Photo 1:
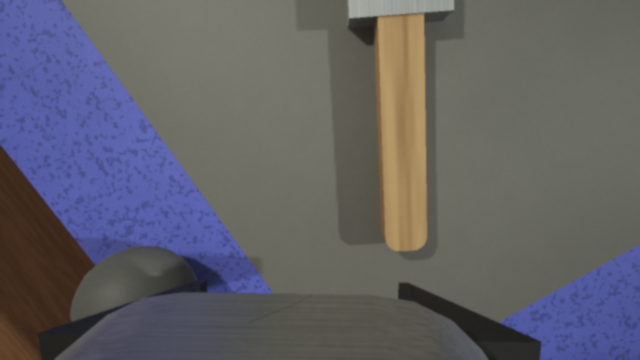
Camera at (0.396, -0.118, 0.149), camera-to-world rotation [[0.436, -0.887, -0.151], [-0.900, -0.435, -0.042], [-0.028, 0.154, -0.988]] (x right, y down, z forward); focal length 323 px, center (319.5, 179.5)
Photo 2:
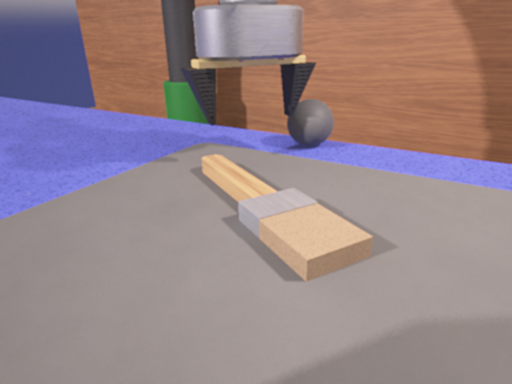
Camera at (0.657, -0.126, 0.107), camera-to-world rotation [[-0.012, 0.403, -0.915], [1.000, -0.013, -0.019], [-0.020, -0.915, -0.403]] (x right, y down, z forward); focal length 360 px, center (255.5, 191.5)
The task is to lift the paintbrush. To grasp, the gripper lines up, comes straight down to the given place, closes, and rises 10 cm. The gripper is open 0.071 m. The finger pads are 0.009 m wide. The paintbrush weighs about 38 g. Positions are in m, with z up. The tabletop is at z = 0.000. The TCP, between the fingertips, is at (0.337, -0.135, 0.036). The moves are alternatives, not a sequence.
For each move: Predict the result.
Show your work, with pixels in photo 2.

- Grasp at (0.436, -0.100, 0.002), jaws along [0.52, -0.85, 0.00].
Open fingertips: (256, 213) and (340, 189)
Their height above the table: 0.002 m
Way in: a finger hits the paintbrush at (249, 198).
Answer: A finger hits the paintbrush on the way in.

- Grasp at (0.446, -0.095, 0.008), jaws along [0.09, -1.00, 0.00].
Open fingertips: (255, 202) and (364, 196)
Their height above the table: 0.008 m
Way in: a finger hits the paintbrush at (251, 198).
Answer: A finger hits the paintbrush on the way in.

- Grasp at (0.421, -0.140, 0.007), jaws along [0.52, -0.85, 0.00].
Open fingertips: (196, 198) and (283, 176)
Their height above the table: 0.007 m
Way in: clear.
The fingers overlap it by 0.005 m from their tips.
Width at the pads: 0.017 m
Once gripped, the pads press on it head-on.
Weight: about 38 g
Center of mass: (267, 204), 0.033 m horizontally from the middle of where it's gripped
The pads can hold that.
Answer: It's held firmly, and lifts cleanly.
